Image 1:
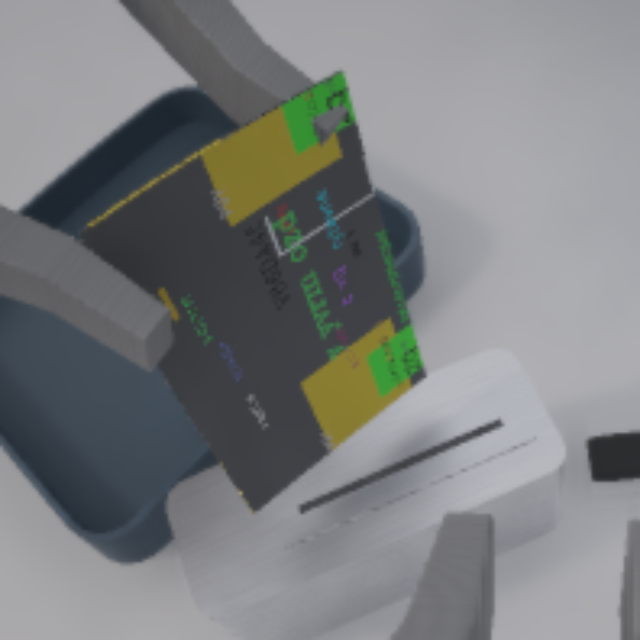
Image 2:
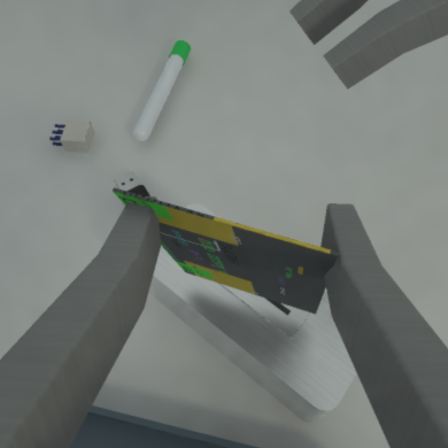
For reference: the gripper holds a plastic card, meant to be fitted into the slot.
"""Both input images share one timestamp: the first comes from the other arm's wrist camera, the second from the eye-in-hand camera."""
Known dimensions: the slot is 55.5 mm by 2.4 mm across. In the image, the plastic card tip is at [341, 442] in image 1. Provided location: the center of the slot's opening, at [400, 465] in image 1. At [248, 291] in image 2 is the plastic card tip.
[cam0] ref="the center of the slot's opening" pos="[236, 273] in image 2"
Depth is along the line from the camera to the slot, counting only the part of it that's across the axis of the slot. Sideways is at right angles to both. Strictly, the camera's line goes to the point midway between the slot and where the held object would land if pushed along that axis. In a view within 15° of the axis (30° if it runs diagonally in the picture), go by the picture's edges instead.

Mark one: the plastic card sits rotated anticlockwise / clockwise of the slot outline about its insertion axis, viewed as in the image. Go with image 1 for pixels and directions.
anticlockwise

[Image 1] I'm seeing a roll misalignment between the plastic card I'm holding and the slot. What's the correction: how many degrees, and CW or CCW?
19° CW

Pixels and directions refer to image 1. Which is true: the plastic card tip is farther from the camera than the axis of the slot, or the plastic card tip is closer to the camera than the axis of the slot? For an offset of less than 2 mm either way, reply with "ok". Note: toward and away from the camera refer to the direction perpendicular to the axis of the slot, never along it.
Farther

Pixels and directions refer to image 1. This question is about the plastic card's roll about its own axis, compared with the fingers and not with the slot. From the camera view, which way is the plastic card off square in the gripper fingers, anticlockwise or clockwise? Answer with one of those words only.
clockwise

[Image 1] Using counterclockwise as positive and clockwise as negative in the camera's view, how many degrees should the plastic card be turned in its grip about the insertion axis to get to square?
+16°

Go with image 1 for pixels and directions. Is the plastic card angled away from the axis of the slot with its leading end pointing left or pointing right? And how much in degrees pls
Right, 1°

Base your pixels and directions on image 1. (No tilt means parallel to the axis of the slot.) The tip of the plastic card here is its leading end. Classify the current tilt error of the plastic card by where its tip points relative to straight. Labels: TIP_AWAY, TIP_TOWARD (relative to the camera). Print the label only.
TIP_TOWARD

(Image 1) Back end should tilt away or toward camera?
toward
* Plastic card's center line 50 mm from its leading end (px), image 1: [275, 292]
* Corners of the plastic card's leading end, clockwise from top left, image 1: [256, 508], [420, 378], [422, 380], [258, 511]
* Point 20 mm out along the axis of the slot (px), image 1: [388, 428]
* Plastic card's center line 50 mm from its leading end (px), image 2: [235, 259]
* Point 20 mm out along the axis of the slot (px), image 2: [236, 254]
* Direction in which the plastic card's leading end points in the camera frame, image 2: [0.09, 0.42, 0.90]
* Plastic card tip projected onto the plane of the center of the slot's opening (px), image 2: [248, 301]
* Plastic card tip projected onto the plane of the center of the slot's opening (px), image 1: [350, 462]
